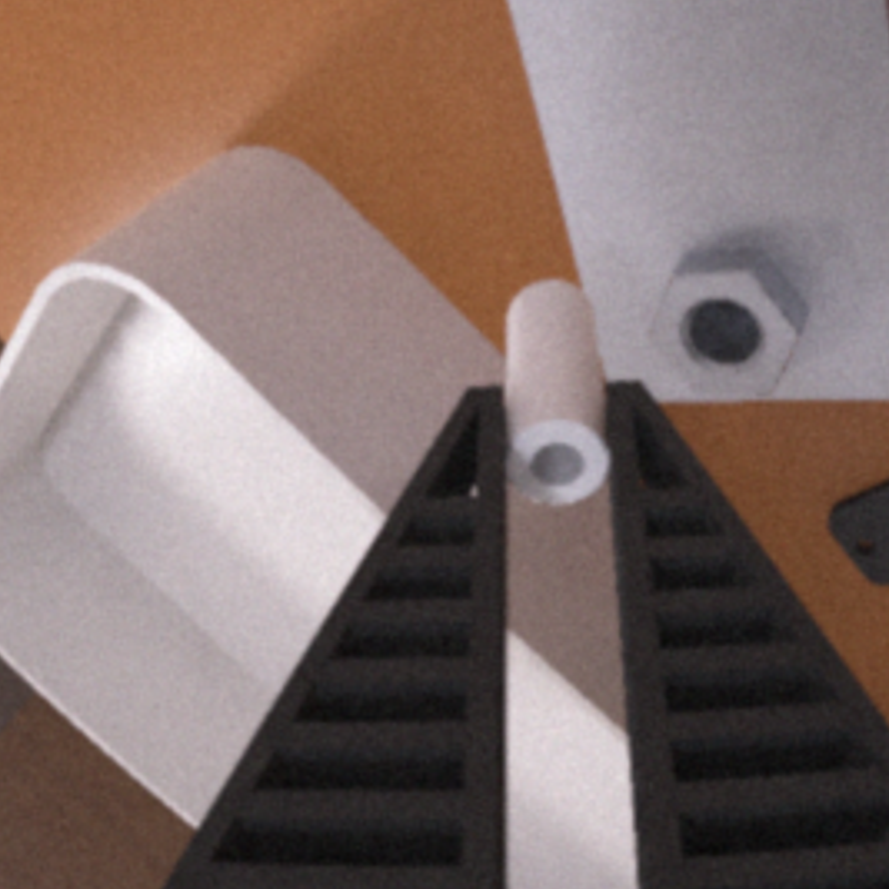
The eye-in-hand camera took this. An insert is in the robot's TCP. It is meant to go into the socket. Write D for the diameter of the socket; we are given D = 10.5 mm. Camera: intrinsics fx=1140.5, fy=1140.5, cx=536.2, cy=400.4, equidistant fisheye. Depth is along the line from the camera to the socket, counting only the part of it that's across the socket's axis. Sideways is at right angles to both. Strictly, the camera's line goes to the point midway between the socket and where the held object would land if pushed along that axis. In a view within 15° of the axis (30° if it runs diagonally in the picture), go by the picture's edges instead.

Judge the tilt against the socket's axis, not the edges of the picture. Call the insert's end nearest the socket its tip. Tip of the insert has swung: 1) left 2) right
1
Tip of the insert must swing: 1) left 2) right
2
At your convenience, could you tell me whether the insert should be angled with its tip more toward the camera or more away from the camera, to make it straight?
Toward
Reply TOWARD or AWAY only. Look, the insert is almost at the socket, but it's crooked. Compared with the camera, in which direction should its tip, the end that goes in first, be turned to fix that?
TOWARD
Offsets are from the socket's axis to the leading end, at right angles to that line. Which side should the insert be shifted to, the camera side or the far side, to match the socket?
The far side, 8.4 mm.
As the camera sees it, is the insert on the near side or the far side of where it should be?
the near side
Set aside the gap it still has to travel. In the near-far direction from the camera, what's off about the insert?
It's too near the camera.
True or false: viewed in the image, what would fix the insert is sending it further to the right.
True
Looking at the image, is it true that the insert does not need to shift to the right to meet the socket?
No
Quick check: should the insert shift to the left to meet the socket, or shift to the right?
It should shift to the right.
